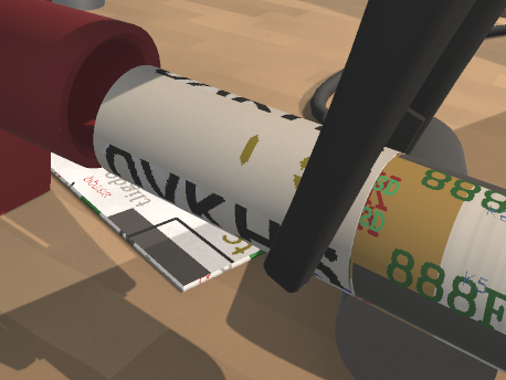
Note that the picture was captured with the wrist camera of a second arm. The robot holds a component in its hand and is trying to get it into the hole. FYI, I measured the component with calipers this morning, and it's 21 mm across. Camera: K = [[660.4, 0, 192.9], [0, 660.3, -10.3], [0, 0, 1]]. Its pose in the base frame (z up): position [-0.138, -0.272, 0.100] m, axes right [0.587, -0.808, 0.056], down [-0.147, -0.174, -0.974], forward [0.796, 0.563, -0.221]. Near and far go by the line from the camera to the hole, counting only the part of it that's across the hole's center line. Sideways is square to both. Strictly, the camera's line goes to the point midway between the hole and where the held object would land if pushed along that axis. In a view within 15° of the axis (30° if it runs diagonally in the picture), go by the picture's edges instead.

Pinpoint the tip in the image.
[133, 119]
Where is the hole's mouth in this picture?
[114, 95]
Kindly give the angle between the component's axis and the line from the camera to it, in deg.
51°
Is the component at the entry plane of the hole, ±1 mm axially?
No
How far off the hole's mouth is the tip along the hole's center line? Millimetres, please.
10.0 mm
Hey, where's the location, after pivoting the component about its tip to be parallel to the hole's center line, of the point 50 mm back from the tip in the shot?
[396, 217]
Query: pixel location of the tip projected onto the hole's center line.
[152, 109]
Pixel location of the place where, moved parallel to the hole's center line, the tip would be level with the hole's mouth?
[95, 104]
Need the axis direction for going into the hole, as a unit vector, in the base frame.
[0.00, 1.00, 0.00]
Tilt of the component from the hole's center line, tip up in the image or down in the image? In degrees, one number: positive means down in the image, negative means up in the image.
-2
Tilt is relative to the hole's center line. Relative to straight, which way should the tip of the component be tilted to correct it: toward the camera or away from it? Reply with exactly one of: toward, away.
toward
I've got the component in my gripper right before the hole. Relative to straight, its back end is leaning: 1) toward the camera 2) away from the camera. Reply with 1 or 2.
1
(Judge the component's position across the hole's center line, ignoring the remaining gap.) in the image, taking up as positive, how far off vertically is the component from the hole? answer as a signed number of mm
-2.9 mm
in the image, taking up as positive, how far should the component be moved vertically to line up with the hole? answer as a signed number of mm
+2.9 mm
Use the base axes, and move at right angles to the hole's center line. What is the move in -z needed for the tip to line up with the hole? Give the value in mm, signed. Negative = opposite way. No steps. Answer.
-0.1
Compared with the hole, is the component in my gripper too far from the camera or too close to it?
It's too close to the camera.
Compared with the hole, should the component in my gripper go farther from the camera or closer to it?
It should go farther from the camera.
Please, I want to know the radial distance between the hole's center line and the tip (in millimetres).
5.6 mm
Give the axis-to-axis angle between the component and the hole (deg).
3°
